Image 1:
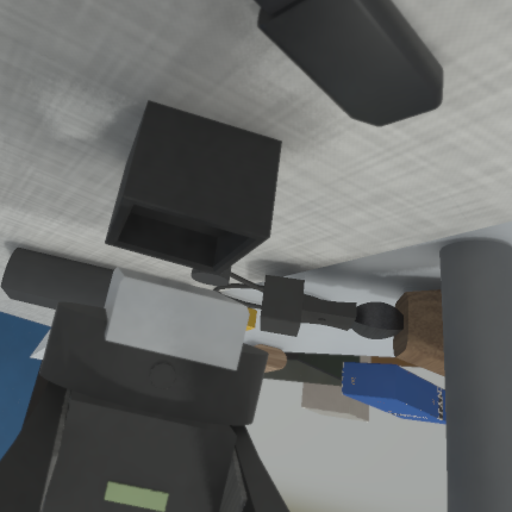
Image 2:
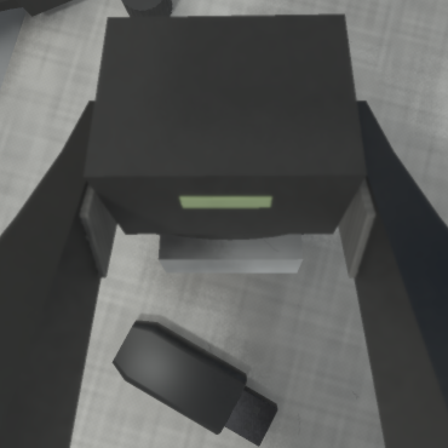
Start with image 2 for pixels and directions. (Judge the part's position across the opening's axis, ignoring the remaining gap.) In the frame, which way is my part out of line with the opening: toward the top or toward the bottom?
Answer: bottom
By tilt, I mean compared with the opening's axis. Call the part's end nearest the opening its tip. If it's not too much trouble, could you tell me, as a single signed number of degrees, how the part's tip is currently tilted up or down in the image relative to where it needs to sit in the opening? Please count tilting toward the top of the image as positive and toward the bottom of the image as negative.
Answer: -20°
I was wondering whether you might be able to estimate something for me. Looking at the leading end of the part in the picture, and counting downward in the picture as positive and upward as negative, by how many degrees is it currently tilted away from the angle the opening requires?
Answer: +20°
